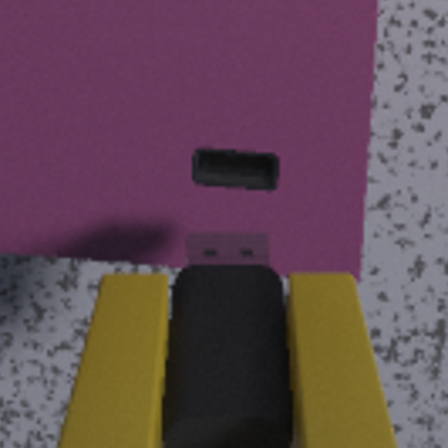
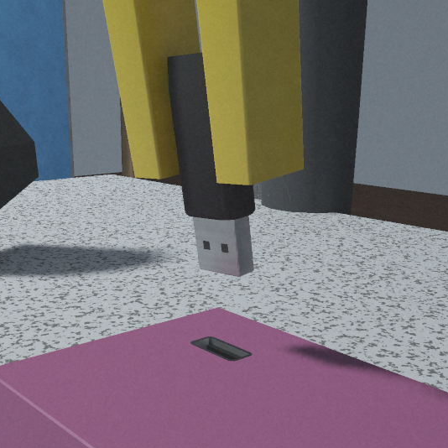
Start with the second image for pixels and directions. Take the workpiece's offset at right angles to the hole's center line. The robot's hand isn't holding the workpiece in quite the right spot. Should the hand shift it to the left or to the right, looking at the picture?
It should shift it to the left.
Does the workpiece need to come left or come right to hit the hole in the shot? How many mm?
Left, 0.8 mm
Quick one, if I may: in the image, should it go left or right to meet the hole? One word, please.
left
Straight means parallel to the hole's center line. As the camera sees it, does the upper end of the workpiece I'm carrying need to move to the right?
Yes
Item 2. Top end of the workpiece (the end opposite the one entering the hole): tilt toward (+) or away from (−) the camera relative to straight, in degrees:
2°
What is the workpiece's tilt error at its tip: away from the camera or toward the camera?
The tip is off by 2° away from the camera.
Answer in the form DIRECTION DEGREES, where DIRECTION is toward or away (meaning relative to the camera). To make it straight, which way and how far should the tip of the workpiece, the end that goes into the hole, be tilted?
toward 2
